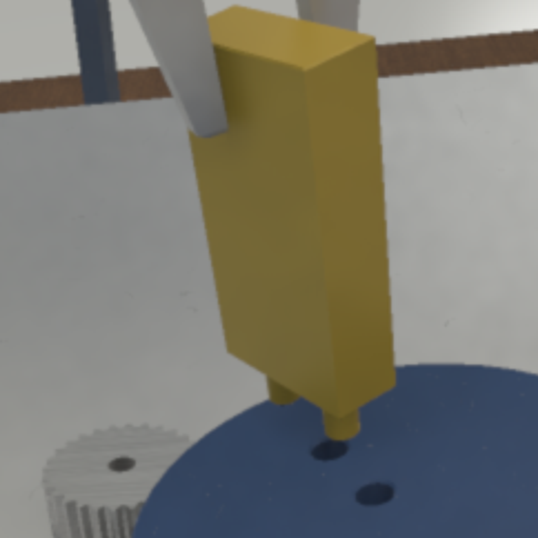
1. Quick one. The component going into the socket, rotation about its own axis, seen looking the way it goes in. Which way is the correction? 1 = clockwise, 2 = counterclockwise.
1

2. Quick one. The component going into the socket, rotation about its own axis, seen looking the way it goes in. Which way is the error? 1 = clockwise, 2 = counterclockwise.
2

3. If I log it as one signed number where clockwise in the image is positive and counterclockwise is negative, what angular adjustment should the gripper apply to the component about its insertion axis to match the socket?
12°

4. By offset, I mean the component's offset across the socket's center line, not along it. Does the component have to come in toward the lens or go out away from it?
in

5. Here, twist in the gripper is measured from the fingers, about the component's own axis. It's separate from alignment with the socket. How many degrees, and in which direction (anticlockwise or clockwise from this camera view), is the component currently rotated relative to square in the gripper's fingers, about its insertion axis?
19°, anticlockwise

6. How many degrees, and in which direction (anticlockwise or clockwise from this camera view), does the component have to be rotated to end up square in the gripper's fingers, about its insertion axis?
19°, clockwise

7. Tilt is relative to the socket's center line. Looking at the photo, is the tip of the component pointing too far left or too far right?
It's pointing too far left.

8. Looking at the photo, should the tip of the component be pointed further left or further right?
It should be pointed further right.

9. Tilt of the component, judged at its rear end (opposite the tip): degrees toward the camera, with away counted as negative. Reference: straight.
3°

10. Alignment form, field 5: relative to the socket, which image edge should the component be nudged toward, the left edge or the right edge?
Right edge
